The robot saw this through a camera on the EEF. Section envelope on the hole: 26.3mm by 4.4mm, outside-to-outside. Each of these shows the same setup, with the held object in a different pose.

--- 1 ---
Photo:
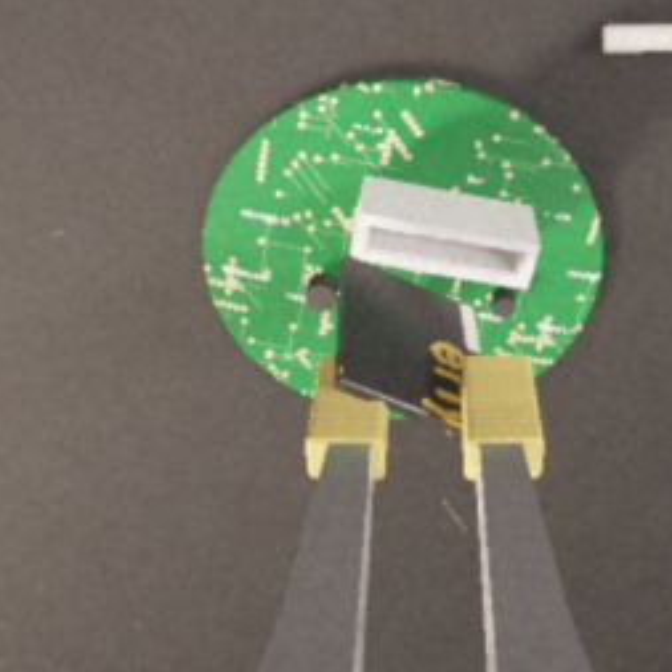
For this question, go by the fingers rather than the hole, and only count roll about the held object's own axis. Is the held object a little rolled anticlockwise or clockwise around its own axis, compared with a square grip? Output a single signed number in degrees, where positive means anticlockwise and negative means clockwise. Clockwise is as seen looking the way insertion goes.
-30.1
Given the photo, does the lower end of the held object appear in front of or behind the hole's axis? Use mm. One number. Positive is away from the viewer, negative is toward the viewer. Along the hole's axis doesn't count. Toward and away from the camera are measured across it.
3.3
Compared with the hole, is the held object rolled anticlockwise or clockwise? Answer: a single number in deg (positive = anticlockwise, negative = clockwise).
-18.1
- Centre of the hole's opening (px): (445, 252)

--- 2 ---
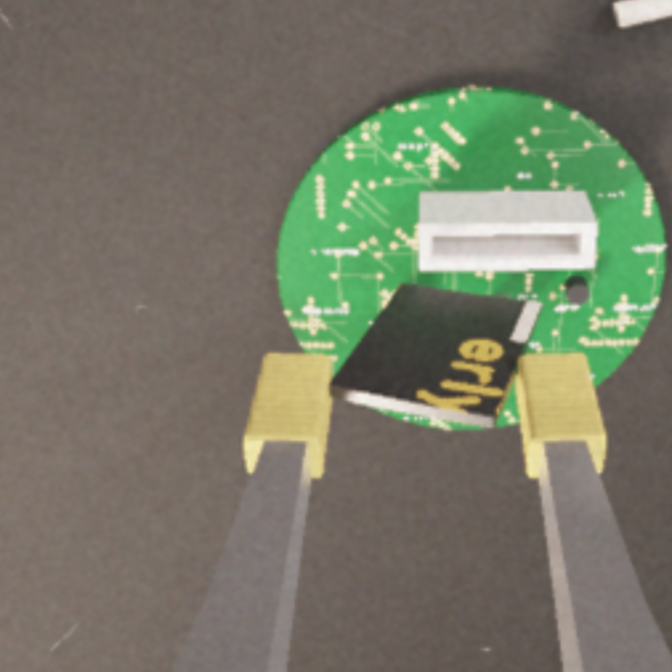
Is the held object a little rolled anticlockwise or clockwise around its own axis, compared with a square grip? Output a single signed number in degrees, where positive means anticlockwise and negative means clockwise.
-0.1
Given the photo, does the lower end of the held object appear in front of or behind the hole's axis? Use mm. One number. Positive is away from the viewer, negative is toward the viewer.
3.2
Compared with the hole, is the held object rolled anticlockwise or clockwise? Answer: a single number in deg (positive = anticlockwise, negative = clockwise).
0.0
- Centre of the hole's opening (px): (507, 246)

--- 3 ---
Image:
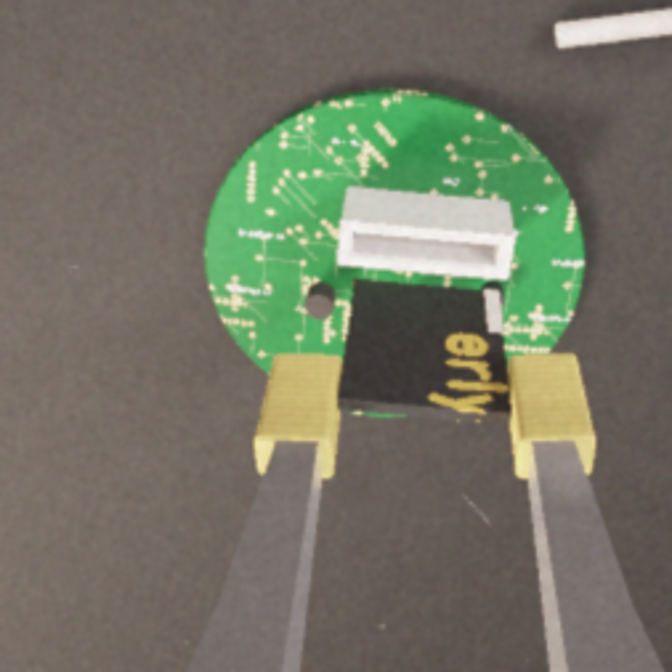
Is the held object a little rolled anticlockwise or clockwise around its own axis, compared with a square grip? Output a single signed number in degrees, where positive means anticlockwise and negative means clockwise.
-5.9
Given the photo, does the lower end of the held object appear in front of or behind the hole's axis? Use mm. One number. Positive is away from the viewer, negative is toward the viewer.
-0.2
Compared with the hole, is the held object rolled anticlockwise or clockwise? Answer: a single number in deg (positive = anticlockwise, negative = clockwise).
0.0
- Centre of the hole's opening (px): (425, 250)

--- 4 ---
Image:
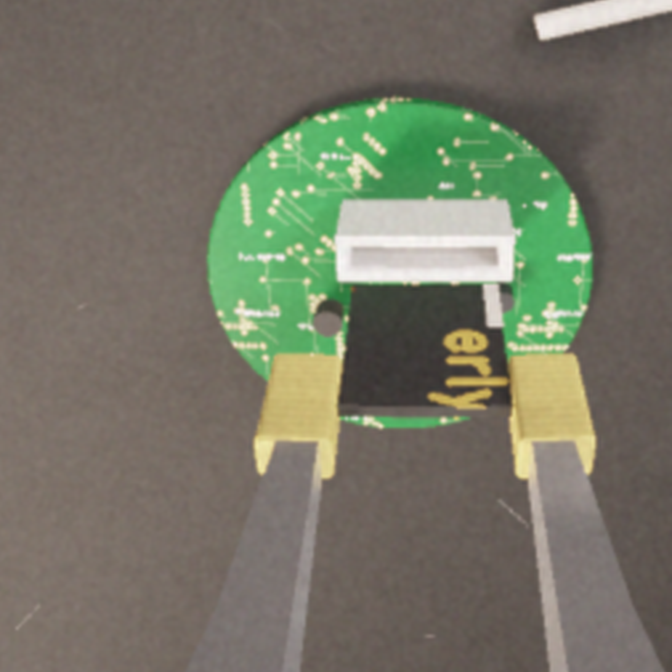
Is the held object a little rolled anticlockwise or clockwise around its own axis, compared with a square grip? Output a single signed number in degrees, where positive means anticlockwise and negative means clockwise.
0.0
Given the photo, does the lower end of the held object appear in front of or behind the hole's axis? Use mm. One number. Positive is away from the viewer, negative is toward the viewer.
0.0
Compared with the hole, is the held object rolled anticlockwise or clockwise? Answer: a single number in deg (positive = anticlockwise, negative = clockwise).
0.0
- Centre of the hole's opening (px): (424, 258)
